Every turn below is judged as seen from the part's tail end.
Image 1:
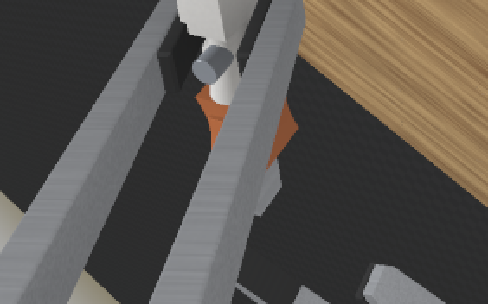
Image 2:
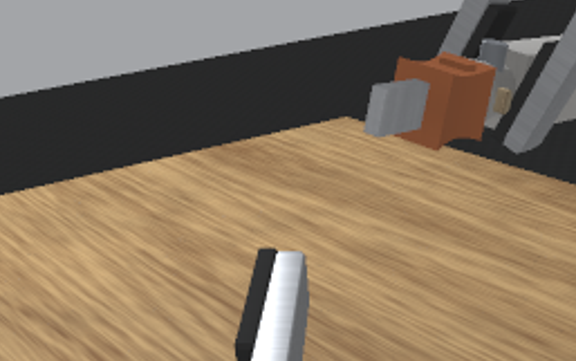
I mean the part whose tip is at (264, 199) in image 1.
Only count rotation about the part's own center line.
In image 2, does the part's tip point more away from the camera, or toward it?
toward
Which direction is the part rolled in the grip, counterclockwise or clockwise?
clockwise
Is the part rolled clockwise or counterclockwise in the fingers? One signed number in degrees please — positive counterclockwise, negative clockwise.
-18
